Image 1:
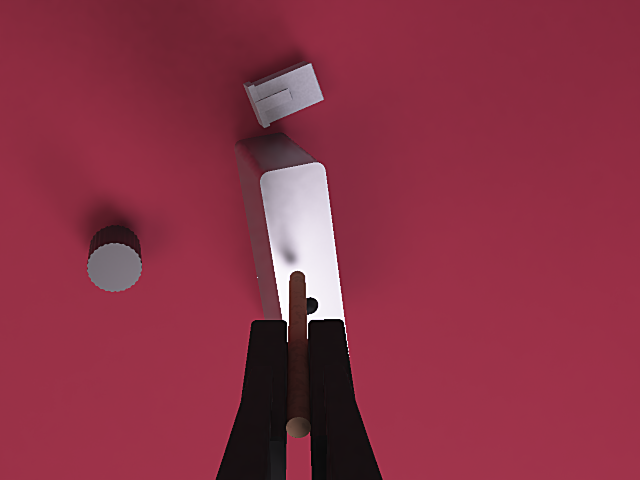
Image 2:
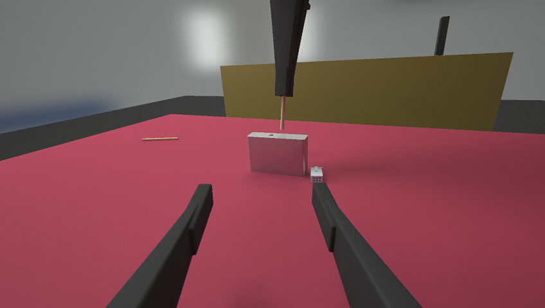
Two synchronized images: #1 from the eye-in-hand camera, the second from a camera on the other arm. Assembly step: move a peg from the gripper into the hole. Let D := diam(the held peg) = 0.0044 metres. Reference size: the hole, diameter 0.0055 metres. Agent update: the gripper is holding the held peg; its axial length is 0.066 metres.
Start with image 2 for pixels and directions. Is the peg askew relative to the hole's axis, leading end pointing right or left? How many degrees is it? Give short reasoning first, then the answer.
Leading end at (282, 129)
30 mm back along its center line: (283, 103)
If it were straight, that would be at (280, 103)
The difference has a component of 2.8 px right
At about 0.9 px/mm, that's 2.8 / 0.9 = 3.1 mm
Its back end leans asin(3.1 / 30) = 6° that way, so its leading end points left
=> Left, 6°

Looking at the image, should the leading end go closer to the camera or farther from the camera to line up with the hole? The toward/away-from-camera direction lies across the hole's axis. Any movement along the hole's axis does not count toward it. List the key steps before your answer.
Image 2: leading end at (282, 129), hole at (271, 135)
Image 1: leading end at (297, 278), hole at (309, 306)
Let g be the gap along the axis, d the offset away from image 2's camera, and s the offset to the right in image 2
s ≈ 12.7 mm
In image 2 it looks 5.5 mm out along the axis: 0.96 g + 0.29 d - 0.01 s = 5.5
In image 1 it looks 1.2 mm across the axis (right is positive): -1.0 d + 0.01 s = 1.2
Solving: g = 6.2 mm, d = -1.1 mm
=> Farther

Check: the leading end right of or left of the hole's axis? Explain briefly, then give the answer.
Leading end at (282, 129), hole at (271, 135)
Gap along the axis ≈ 6.1 mm
Pushed straight in, it lands at (282, 134)
Its miss has a component of 11.0 px right
Scale that way ≈ 0.87 px/mm
Offset = 11.0 / 0.87 = 12.6 mm
=> Right

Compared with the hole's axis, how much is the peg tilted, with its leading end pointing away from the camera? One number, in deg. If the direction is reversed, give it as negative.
-12
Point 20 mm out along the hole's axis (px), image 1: (328, 338)
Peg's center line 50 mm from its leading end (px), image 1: (298, 377)
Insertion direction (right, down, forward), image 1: [-0.27, -0.32, 0.91]
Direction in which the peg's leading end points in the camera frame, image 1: [-0.04, -0.34, 0.94]
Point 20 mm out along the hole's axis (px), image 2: (270, 118)
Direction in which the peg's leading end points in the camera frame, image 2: [-0.05, 0.99, 0.15]
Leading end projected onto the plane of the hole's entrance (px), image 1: (292, 269)

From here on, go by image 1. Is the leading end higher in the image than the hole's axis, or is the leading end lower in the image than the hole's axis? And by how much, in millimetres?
Higher, 11.8 mm

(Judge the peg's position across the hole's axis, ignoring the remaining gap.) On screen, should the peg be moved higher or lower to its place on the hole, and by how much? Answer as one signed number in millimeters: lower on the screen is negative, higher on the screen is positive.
-11.8 mm
